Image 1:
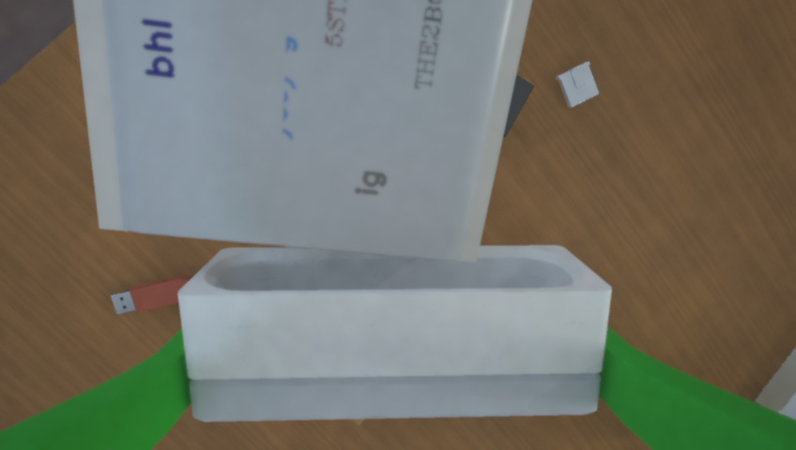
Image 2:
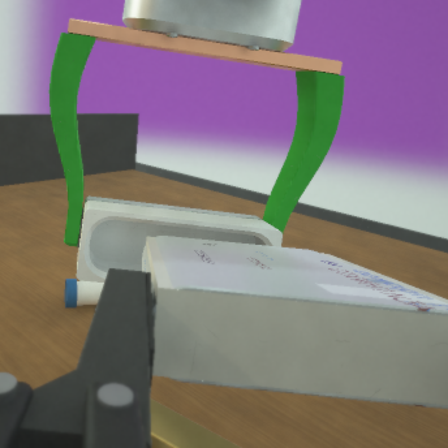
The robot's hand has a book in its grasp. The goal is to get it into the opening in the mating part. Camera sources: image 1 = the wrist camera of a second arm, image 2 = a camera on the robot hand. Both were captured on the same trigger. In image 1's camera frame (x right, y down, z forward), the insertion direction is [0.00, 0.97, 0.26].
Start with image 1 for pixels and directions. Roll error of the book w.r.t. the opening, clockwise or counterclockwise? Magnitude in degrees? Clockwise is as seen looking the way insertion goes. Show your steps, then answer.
Across its leading end, its midline runs from (122, 211) to (471, 244)
Matched to the opening, that would run from (125, 209) to (472, 246)
So it's rolled about 2° counterclockwise
Answer: counterclockwise, 2°

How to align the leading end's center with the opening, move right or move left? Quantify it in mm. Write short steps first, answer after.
Leading end at (303, 228), opening at (395, 266)
Gap along the axis ≈ 8.8 mm
Pushed straight in, it lands at (305, 267)
Its miss has a component of 90.9 px left
Scale that way ≈ 4.59 px/mm
Offset = 90.9 / 4.59 = 19.8 mm
Answer: right, 19.8 mm

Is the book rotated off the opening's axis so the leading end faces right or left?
left

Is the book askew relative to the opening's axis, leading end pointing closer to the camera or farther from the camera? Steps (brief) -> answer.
If it were straight, the book would be seen about 75° from end-on
It's seen about 66° from end-on
Its tail end leans 75 - 66 = 9° closer to the camera, so its leading end points farther from the camera
Answer: farther

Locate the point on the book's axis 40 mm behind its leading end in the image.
(315, 29)

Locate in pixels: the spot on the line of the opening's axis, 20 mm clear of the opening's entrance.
(396, 176)

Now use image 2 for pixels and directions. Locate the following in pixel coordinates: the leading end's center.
(234, 267)

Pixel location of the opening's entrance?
(181, 255)

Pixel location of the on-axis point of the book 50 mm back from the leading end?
(270, 299)

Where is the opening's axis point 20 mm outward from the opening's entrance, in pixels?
(192, 272)

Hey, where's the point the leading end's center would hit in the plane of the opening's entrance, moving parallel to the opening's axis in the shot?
(227, 260)
